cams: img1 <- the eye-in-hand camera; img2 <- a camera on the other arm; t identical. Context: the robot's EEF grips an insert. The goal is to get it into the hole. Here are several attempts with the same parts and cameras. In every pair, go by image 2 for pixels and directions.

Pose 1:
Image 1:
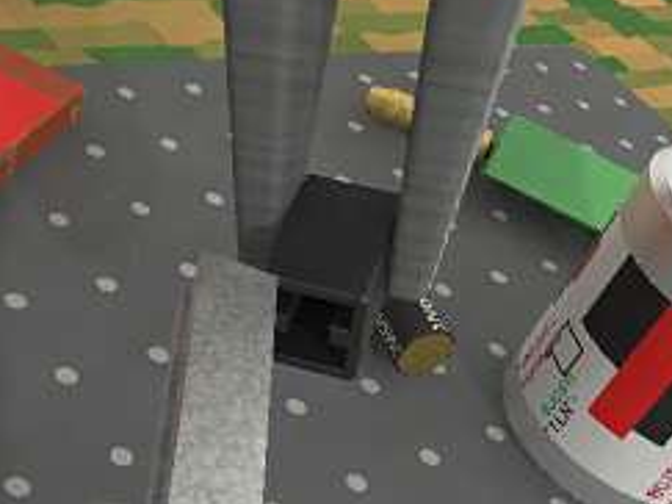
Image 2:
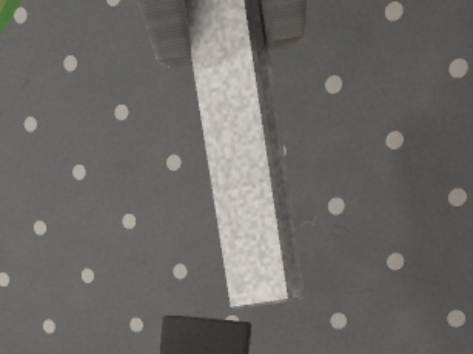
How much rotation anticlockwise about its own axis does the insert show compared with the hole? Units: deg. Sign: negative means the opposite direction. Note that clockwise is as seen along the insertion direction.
-20

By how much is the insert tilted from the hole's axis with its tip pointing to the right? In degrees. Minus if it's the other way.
14

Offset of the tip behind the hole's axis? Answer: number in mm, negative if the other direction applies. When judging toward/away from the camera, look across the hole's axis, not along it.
-8.2

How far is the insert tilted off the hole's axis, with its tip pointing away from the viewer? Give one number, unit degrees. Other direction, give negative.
1

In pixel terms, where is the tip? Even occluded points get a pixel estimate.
[269, 304]

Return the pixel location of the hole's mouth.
[209, 318]

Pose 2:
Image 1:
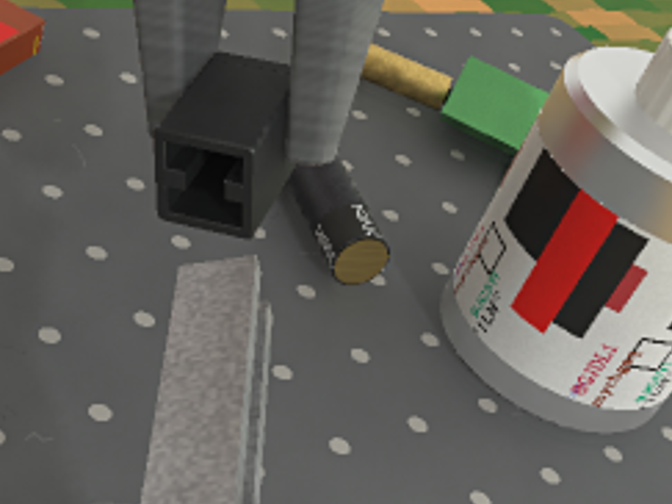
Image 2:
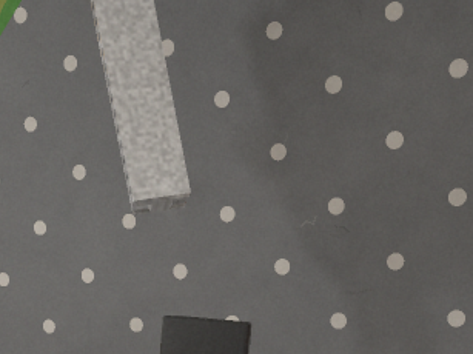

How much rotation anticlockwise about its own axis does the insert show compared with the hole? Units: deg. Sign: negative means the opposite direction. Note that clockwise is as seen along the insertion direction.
13

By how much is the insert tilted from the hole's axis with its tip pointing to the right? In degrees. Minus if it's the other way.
16

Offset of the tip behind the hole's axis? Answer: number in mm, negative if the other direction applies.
2.9

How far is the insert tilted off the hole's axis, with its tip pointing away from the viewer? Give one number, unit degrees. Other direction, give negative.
-3

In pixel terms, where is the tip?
[161, 206]

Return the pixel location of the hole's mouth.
[209, 318]

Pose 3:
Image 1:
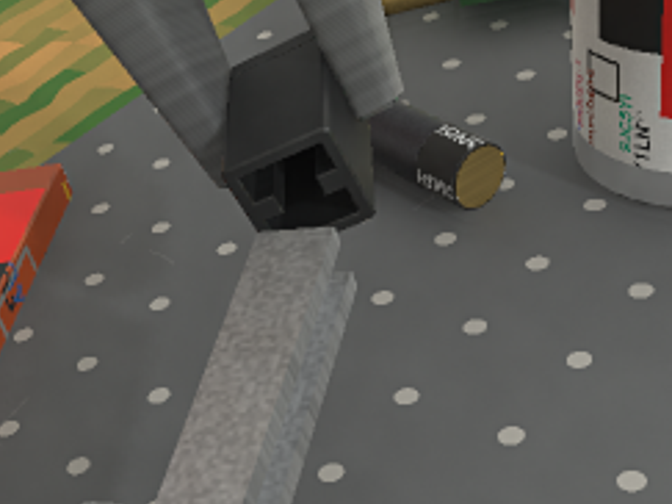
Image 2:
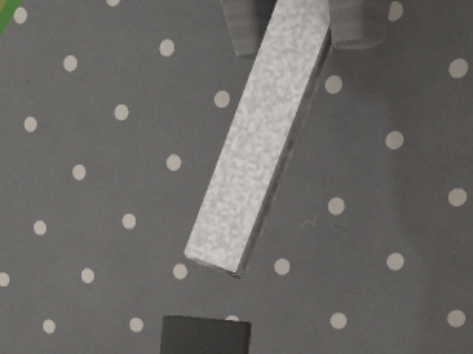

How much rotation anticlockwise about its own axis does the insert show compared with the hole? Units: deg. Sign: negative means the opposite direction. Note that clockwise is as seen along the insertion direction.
-9

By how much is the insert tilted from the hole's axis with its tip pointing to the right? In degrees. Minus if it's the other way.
-16

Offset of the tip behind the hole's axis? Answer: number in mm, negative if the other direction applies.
2.9

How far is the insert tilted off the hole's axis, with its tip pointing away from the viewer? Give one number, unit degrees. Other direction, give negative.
2

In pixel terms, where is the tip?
[214, 269]

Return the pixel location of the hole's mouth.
[209, 318]

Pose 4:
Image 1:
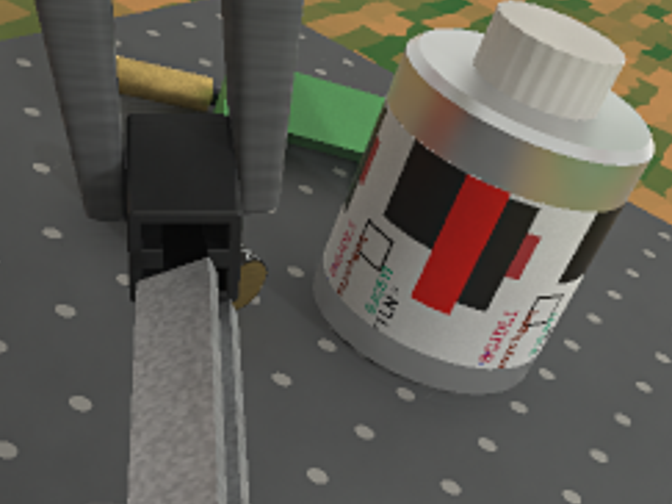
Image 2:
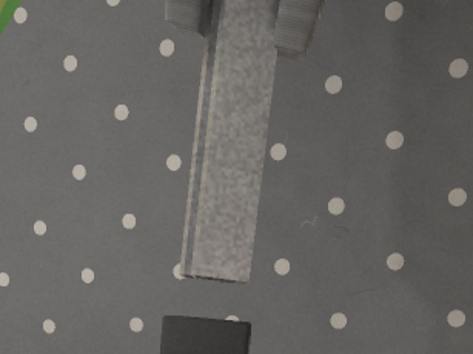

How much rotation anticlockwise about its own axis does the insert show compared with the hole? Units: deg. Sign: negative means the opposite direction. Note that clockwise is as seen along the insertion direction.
24

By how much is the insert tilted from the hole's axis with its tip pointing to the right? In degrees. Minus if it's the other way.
-2

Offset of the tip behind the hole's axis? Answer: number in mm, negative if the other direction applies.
0.8

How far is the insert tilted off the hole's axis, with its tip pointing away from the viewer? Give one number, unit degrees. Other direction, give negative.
2

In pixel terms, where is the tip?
[212, 280]

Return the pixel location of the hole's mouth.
[209, 318]

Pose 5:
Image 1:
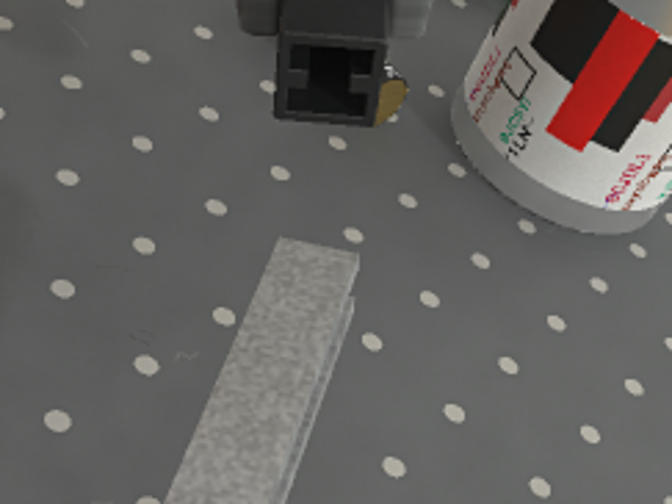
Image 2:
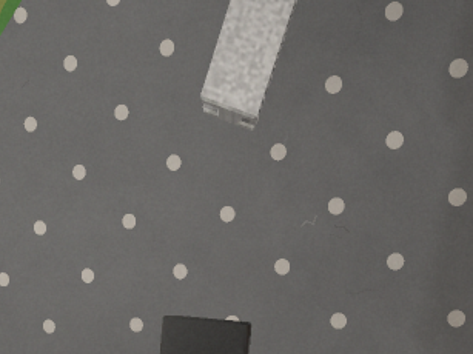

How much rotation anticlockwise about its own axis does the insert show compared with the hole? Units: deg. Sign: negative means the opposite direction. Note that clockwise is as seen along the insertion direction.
3

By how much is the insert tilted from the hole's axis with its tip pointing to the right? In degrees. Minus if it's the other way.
-14

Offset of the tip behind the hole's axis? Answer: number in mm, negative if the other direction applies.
-0.1

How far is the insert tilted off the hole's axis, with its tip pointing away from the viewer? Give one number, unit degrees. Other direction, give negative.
4

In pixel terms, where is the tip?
[228, 116]

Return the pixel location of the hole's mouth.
[209, 318]
